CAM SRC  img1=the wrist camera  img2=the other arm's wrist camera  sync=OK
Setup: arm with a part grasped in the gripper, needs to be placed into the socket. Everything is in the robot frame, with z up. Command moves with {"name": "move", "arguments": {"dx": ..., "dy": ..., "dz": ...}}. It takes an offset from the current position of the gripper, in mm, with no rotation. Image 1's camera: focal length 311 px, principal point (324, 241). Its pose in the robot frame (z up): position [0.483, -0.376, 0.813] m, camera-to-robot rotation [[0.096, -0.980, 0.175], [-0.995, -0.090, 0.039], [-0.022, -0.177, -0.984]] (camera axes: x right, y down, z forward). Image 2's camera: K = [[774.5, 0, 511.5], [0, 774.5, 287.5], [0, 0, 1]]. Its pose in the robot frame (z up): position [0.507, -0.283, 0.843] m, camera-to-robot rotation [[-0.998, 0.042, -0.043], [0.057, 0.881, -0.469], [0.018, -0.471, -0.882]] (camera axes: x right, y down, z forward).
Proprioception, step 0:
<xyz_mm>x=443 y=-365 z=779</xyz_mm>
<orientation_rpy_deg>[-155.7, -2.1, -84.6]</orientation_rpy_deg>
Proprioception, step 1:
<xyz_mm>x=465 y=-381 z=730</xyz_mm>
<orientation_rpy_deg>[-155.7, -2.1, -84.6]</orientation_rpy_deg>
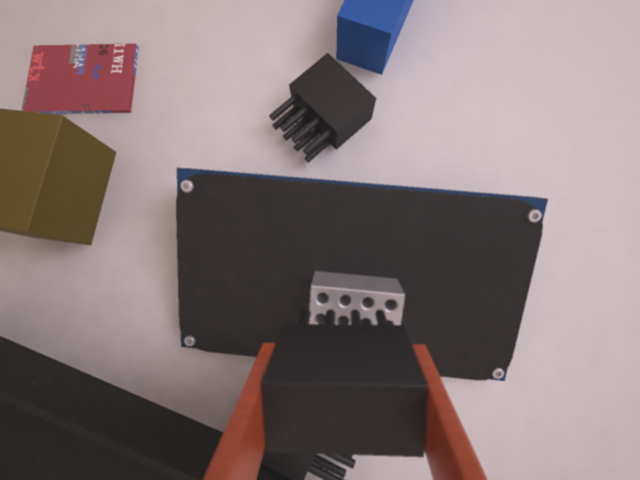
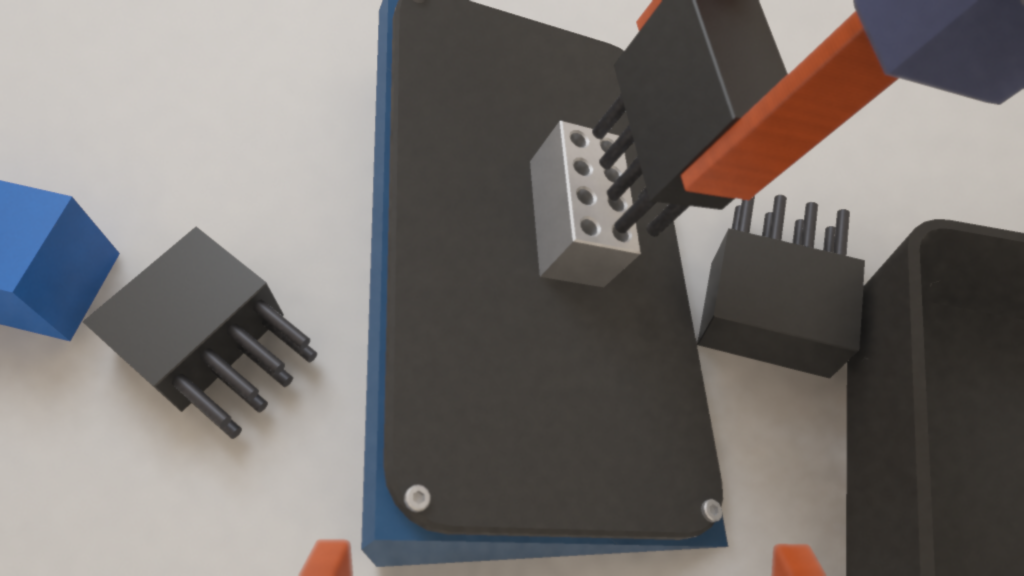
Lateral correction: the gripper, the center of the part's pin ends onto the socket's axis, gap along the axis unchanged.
{"name": "move", "arguments": {"dx": 1, "dy": -4, "dz": 0}}

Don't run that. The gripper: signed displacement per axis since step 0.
x=22 y=-16 z=-49

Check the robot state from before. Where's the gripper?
x=465 y=-381 z=730
